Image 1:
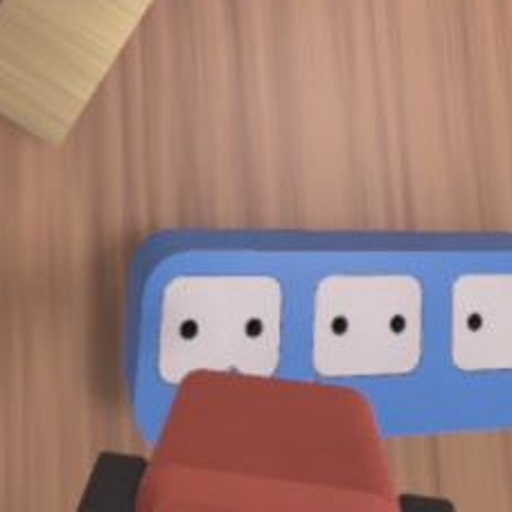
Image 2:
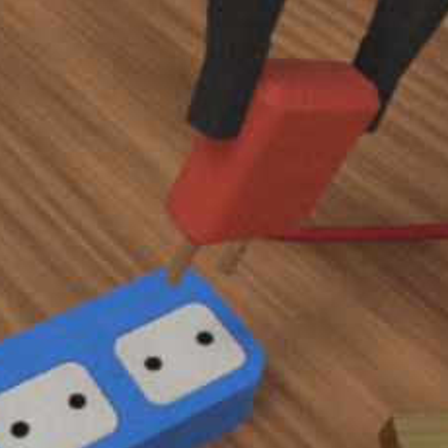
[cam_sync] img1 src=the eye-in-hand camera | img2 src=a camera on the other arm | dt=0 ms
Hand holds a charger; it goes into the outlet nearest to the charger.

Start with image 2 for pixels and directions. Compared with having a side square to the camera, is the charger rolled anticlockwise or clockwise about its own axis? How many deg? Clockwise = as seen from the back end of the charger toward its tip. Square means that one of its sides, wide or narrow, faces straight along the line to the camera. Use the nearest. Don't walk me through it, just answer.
Clockwise, 34°

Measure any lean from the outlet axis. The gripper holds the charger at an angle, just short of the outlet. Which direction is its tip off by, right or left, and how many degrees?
Left, 17 degrees

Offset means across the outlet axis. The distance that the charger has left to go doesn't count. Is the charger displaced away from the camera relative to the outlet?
No

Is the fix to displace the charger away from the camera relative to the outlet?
Yes

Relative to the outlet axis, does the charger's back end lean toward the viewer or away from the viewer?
Away

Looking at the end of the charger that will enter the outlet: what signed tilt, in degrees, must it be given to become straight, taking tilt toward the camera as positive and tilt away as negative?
-13°
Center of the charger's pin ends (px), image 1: [274, 380]
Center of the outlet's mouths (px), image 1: [221, 328]
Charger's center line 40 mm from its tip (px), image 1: [269, 482]
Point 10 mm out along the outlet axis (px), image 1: [231, 343]
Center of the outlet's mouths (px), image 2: [179, 350]
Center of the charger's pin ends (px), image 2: [198, 276]
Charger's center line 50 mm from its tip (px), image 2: [294, 111]
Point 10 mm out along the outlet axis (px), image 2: [182, 331]
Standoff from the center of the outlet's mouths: 40 mm
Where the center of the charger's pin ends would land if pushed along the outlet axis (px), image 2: [183, 360]
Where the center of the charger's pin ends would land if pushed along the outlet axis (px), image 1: [225, 315]

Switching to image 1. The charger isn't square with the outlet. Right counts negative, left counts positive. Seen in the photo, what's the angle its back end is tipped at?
21°
